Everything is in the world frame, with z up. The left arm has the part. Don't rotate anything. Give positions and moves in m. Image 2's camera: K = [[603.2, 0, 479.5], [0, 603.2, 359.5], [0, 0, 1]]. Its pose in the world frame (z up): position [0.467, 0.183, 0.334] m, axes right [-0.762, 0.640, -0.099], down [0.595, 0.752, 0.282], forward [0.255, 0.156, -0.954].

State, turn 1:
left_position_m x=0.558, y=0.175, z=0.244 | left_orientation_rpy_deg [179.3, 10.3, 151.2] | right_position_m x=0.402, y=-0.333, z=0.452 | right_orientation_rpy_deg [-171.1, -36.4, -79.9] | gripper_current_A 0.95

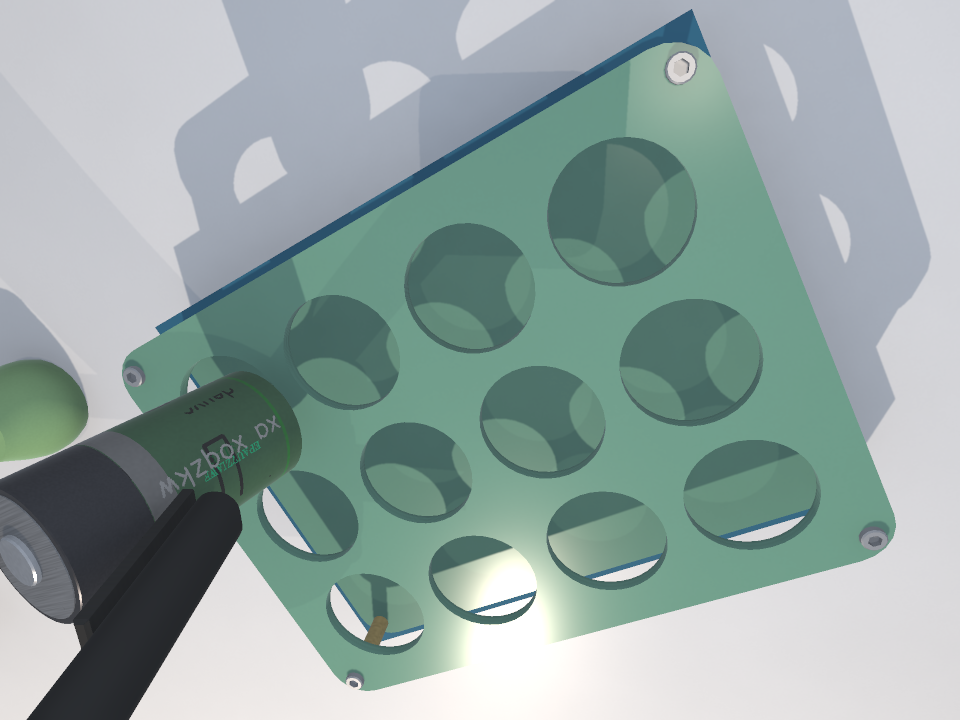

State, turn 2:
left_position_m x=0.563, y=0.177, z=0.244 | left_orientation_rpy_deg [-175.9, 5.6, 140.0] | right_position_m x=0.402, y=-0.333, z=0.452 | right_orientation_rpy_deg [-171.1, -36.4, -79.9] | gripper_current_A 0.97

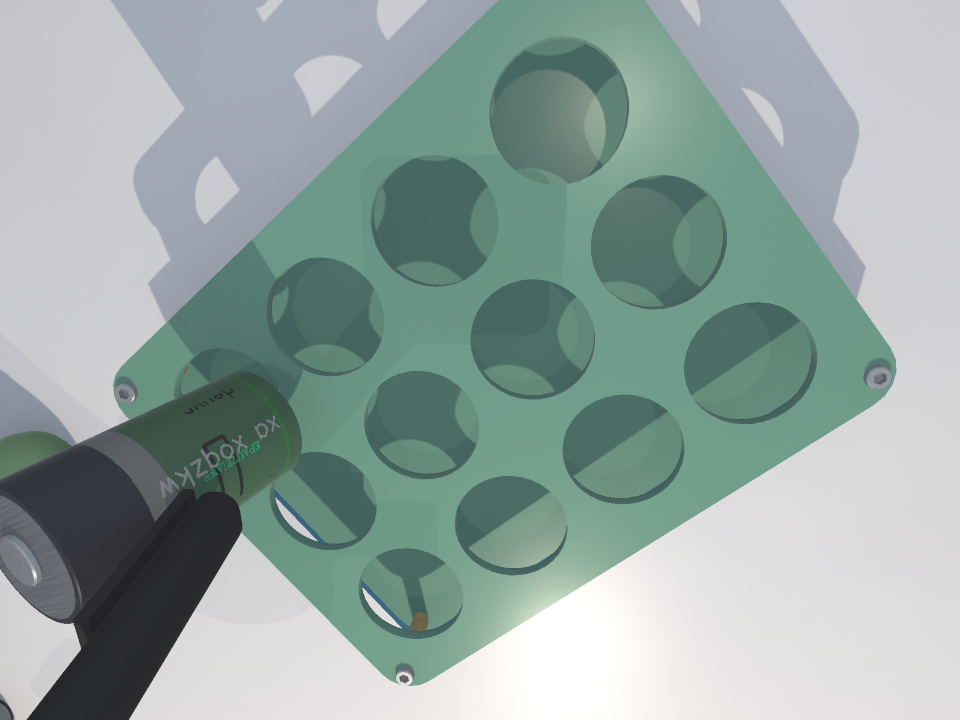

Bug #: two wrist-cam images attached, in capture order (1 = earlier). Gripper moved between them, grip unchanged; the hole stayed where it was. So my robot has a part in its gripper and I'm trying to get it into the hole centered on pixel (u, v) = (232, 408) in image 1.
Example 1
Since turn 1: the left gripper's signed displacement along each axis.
x=0.005, y=0.002, z=0.000
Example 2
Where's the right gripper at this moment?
x=0.402, y=-0.333, z=0.452
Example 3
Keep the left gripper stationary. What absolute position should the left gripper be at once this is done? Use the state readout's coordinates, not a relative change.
x=0.563, y=0.177, z=0.244
